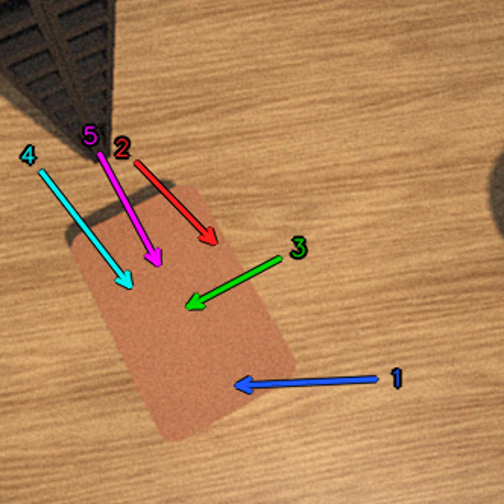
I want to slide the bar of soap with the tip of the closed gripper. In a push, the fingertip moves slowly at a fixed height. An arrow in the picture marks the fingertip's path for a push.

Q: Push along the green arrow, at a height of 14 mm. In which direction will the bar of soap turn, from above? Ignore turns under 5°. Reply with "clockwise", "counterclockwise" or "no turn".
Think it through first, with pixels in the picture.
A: The push goes from [279, 258] to [189, 306].
In the picture, it goes mostly left.
The center of mass is at [180, 309].
The push's line passes through the center of mass.
Pushing left, through the center of mass, slides it with almost no turn.
Answer: no turn
